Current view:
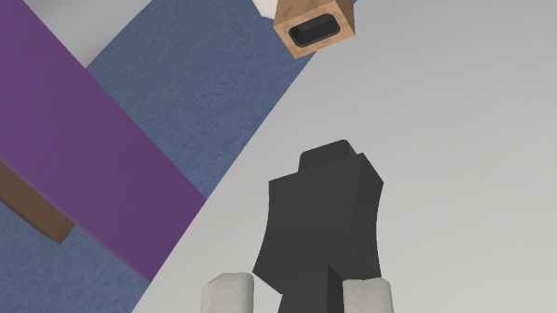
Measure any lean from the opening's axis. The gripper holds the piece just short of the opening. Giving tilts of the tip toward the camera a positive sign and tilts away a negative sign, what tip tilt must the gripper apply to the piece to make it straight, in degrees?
-2°
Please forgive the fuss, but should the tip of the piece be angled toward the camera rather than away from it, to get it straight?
No
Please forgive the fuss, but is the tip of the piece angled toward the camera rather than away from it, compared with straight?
Yes
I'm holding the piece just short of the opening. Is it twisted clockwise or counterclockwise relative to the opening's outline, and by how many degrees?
Counterclockwise, 2 degrees.
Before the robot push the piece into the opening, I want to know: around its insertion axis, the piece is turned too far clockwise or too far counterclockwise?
Too far counterclockwise
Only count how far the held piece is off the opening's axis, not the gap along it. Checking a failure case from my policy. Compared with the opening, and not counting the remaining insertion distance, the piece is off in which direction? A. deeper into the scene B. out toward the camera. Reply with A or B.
A
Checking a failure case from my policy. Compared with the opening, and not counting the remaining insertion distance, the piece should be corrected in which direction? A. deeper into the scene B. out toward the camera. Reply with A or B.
B
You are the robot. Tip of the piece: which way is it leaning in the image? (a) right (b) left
a
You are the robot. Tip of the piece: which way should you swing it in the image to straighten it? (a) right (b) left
b
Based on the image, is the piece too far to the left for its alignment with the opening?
No
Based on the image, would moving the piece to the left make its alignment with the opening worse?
No
